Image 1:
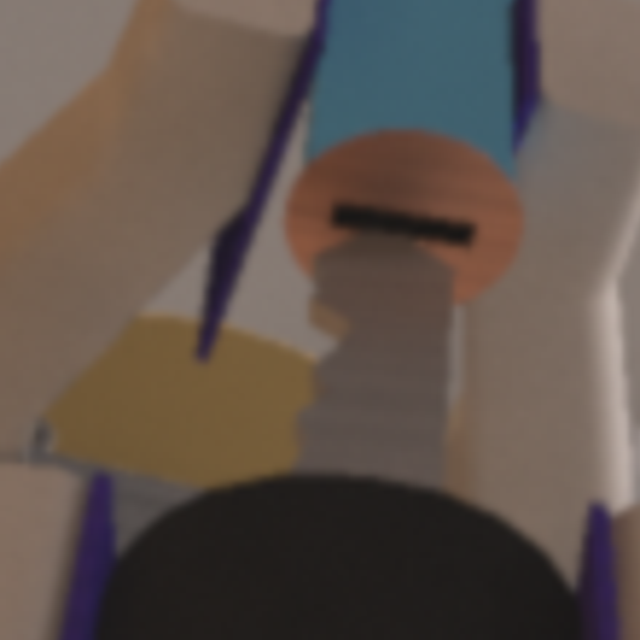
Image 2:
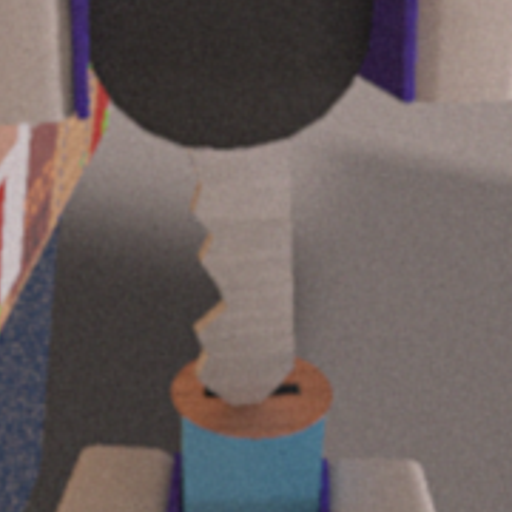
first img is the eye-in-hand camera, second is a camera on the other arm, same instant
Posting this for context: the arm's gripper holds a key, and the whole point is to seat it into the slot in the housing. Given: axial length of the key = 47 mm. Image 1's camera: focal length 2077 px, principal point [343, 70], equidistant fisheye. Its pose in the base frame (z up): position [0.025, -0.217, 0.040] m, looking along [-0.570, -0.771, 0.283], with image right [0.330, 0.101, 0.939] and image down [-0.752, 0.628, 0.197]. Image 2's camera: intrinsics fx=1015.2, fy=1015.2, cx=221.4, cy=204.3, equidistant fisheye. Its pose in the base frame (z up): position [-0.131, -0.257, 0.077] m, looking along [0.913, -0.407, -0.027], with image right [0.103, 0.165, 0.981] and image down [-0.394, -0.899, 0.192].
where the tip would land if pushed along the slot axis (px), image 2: [245, 401]
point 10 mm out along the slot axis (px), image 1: [399, 337]
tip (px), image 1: [385, 246]
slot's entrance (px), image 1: [403, 224]
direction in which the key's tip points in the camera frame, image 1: [0.08, -0.49, 0.87]
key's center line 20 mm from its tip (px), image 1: [362, 455]
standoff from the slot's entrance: 0.0003 m
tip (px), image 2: [245, 398]
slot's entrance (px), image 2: [252, 391]
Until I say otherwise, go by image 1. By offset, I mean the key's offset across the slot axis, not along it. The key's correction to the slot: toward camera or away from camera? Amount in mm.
Toward camera, 1.5 mm.
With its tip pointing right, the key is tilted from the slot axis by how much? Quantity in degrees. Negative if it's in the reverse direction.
2
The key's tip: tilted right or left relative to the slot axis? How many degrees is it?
2° right
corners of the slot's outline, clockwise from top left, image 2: [202, 386], [299, 383], [302, 395], [204, 399]
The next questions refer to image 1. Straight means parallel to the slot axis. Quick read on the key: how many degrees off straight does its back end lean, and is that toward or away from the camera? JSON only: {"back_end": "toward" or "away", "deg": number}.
{"back_end": "toward", "deg": 7}
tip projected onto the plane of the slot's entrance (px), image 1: [385, 243]
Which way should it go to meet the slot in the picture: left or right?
Right
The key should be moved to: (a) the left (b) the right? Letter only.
b
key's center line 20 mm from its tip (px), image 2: [235, 184]
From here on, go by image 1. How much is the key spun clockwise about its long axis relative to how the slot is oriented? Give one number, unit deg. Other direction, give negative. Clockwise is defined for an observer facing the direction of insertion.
-6
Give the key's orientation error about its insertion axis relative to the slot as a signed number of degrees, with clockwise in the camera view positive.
-6°
